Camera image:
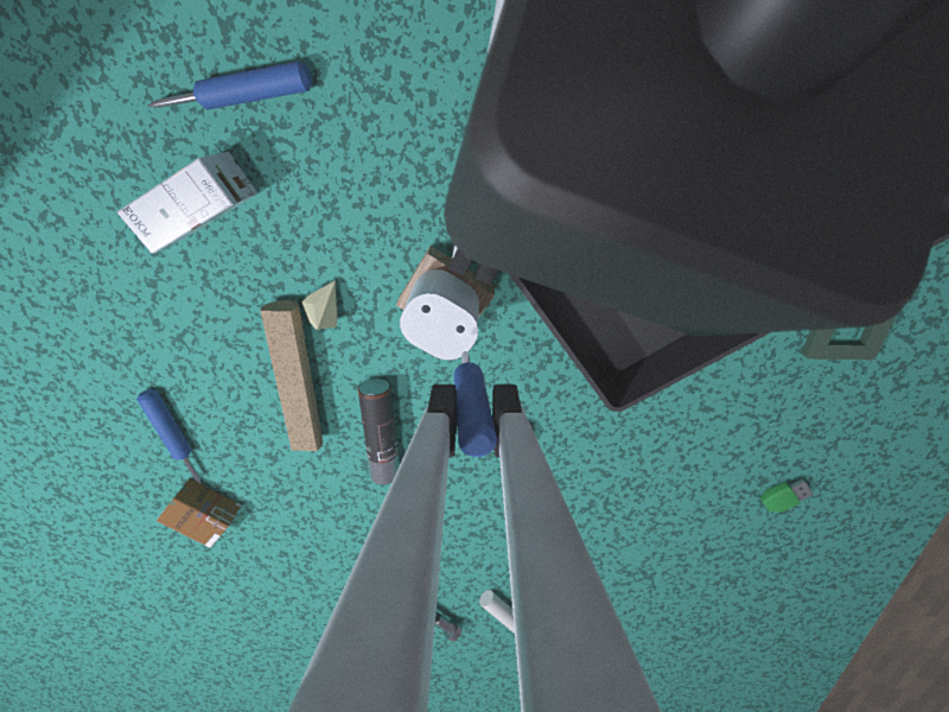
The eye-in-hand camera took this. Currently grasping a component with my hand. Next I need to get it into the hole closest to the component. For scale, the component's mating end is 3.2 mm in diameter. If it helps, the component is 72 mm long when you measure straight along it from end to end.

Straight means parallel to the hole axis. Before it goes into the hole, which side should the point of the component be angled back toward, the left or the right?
It should be angled back toward the right.
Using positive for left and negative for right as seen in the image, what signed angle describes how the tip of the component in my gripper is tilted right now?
5°
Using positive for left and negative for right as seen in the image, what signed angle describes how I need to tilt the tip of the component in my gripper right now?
-5°
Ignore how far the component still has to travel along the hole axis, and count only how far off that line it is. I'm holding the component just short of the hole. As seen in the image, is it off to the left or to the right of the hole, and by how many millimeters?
To the right, 2.8 mm
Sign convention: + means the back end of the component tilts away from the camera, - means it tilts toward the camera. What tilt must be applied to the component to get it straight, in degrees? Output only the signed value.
+8
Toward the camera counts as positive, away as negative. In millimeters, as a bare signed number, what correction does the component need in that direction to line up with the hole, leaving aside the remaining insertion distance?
4.6
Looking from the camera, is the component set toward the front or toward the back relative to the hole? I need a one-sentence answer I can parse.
It is set toward the back.
